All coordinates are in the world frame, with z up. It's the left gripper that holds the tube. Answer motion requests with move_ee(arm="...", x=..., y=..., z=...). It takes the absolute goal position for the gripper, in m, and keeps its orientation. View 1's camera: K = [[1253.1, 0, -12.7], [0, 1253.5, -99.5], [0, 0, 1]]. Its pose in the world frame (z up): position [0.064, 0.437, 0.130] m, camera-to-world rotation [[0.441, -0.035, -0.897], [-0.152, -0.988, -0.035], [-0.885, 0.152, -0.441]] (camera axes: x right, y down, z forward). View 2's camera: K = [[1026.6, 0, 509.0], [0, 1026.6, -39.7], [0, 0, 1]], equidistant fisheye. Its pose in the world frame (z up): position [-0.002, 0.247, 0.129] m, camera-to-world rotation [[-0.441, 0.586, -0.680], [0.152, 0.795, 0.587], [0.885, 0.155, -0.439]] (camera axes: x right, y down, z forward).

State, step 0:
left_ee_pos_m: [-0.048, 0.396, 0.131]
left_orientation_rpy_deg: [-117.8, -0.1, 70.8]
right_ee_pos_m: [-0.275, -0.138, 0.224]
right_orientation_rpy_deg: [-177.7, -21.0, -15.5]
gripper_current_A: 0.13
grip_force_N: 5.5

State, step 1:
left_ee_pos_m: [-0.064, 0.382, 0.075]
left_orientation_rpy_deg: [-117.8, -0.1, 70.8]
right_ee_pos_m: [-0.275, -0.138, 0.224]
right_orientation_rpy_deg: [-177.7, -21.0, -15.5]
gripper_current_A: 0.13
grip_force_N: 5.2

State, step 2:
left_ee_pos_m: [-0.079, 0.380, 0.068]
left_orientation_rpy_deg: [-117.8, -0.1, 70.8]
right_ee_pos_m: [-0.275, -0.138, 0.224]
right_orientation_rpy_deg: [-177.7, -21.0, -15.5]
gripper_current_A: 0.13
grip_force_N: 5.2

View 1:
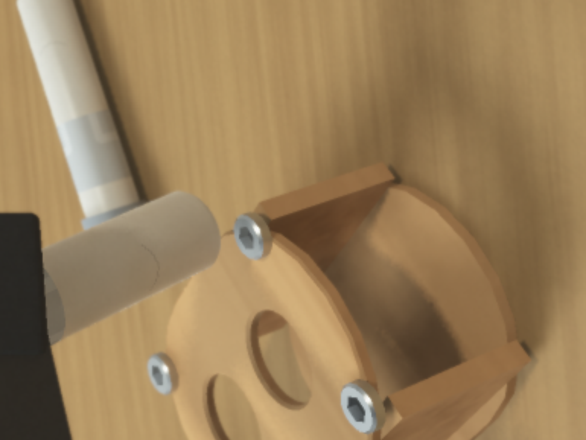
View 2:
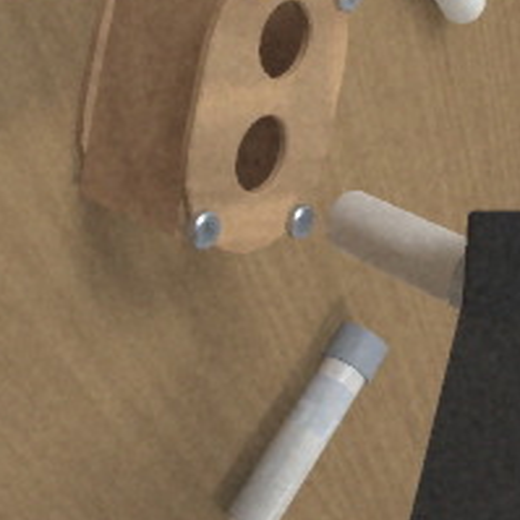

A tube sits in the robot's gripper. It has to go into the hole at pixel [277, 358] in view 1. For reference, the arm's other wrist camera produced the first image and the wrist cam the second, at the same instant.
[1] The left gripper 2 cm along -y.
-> move_ee(arm="left", x=-0.079, y=0.360, z=0.068)

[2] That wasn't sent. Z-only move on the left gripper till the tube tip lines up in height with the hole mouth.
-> move_ee(arm="left", x=-0.079, y=0.380, z=0.061)

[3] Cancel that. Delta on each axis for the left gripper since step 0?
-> [-0.031, -0.016, -0.063]
